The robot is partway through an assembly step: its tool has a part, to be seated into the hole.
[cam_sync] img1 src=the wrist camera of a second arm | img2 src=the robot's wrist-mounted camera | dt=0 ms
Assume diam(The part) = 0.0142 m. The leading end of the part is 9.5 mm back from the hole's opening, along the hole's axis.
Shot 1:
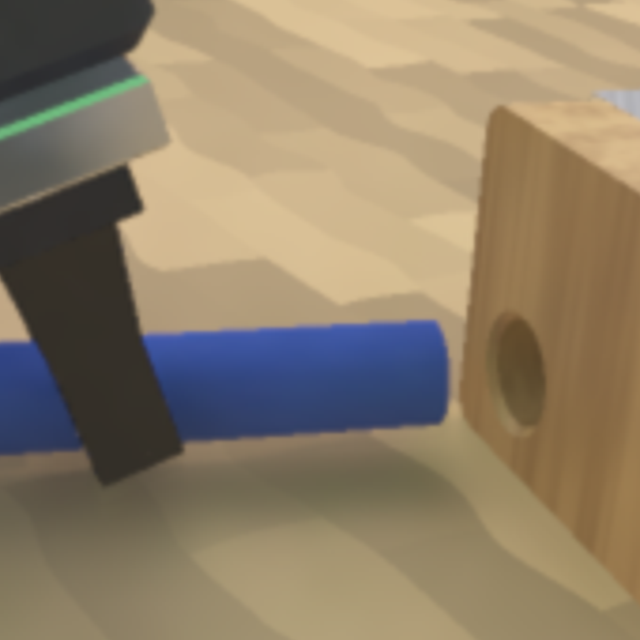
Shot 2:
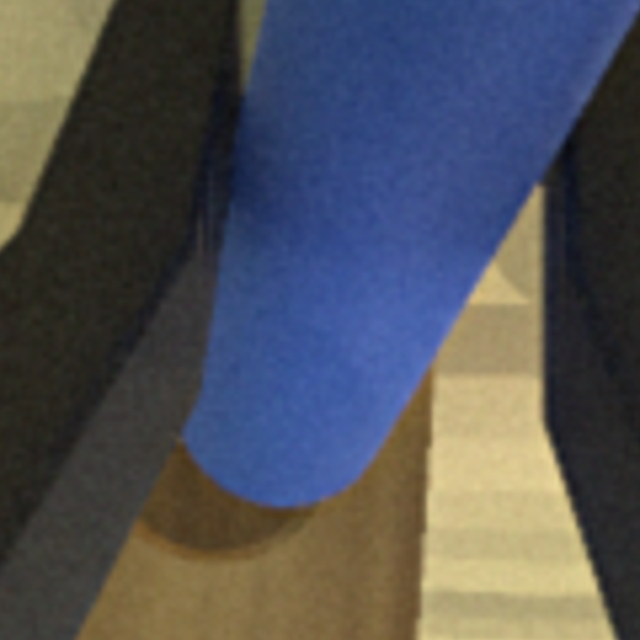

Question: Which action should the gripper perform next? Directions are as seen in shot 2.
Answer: Tilt the part's back end 7.8° to the left, pivoting on its leading end. Move the part 5.1 mm to the left. Then slide it straight in.
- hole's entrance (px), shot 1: (514, 374)
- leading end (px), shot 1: (434, 372)
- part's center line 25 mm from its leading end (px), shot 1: (251, 383)
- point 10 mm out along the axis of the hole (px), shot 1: (447, 382)
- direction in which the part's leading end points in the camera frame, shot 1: [0.96, -0.09, 0.27]
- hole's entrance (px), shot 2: (214, 450)
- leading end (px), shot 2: (281, 405)
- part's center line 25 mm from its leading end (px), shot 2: (334, 275)
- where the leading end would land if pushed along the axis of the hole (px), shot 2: (284, 443)
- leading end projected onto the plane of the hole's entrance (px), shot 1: (497, 365)

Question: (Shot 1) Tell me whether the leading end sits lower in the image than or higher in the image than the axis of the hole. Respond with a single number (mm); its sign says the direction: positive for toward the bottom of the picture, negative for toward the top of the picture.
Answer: -1.5

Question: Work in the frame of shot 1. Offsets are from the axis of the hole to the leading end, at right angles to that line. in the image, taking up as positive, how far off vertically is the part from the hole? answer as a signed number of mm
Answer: +1.5 mm

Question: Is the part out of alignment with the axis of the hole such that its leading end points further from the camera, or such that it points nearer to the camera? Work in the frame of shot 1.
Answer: nearer

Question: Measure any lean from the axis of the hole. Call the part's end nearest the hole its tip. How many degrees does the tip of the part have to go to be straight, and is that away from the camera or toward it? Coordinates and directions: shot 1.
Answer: 7.2°, away from the camera

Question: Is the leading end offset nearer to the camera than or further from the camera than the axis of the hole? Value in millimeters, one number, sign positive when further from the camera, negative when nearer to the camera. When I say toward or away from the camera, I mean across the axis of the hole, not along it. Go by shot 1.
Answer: 4.9

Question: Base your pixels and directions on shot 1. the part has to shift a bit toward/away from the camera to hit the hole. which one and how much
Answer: toward, 4.9 mm

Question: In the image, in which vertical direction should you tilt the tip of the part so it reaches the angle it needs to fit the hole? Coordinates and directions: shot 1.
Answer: Up
